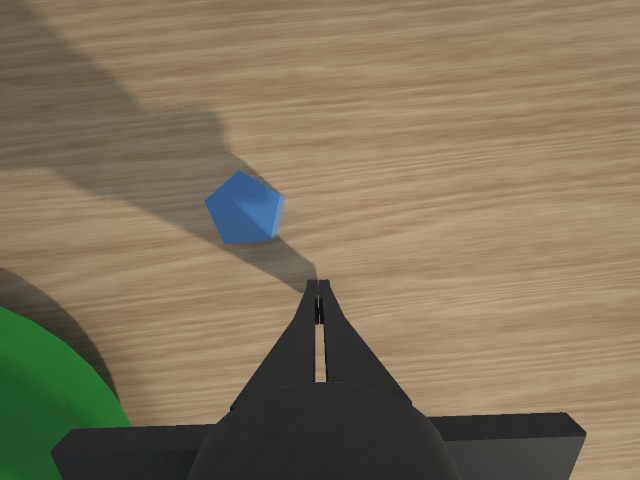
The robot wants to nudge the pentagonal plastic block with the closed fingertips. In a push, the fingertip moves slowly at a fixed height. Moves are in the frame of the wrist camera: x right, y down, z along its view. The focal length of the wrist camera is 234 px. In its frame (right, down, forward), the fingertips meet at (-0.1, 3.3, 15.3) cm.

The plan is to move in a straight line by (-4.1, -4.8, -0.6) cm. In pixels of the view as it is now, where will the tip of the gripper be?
(253, 216)

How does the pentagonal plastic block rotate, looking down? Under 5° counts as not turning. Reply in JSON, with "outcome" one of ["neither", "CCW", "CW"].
{"outcome": "neither"}
